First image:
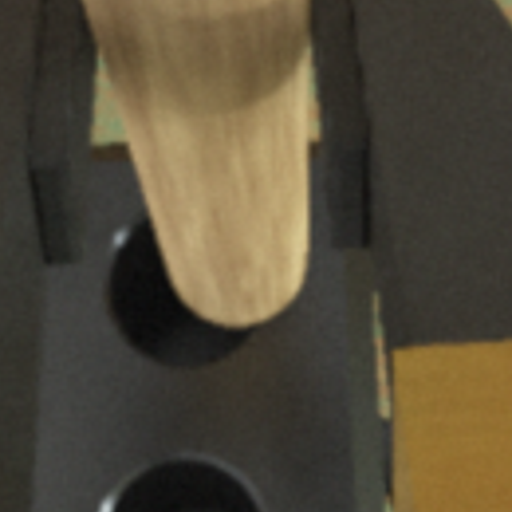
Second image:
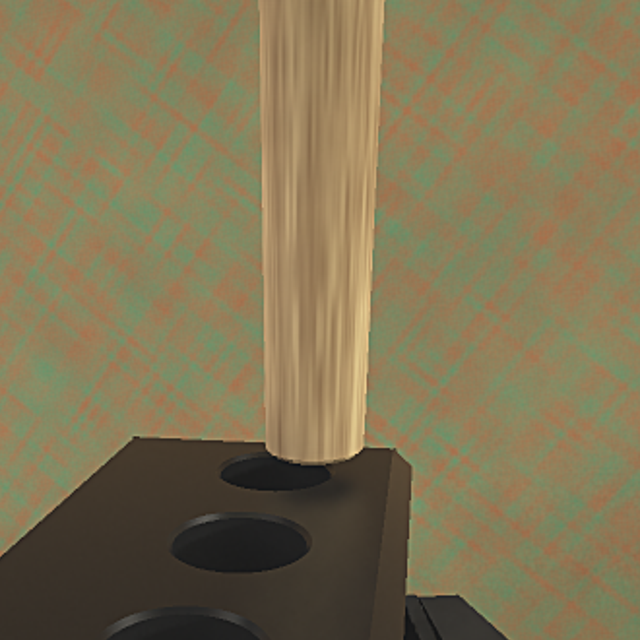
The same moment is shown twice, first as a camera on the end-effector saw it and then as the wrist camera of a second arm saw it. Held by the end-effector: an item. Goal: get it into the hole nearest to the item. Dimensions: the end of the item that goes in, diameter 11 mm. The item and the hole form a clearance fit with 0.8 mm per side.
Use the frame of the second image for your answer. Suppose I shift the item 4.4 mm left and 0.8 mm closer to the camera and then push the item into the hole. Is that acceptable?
Yes. It's already straight, so go ahead.
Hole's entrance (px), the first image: (185, 280)
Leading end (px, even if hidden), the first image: (237, 255)
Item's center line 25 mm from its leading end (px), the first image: (223, 162)
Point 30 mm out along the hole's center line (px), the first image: (163, 164)
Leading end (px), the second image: (314, 449)
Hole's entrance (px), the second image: (275, 469)
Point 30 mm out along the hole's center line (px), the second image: (279, 180)
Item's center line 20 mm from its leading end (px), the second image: (317, 263)
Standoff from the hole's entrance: 2.2 mm
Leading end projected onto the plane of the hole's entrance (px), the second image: (313, 467)
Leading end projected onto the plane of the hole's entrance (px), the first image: (237, 262)
